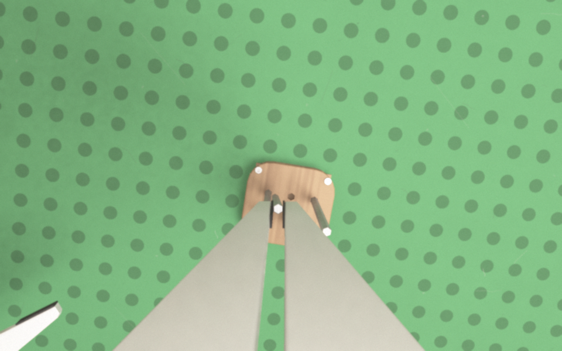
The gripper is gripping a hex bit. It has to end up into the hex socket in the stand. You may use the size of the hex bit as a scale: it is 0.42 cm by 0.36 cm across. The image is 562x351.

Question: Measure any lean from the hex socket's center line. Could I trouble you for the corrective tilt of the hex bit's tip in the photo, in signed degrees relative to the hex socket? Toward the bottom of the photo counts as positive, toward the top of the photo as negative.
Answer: -8°
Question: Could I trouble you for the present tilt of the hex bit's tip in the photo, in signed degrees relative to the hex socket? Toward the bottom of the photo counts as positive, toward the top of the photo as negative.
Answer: +8°
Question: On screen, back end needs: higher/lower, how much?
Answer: Lower, 8°
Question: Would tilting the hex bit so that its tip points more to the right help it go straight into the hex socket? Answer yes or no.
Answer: yes
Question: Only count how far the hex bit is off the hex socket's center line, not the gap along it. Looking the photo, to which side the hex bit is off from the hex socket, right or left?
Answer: Left
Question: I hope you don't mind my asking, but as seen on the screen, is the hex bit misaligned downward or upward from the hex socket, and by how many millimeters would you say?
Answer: Upward, 1.4 mm
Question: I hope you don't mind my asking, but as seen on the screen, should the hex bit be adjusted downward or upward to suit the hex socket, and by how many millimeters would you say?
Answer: Downward, 1.4 mm
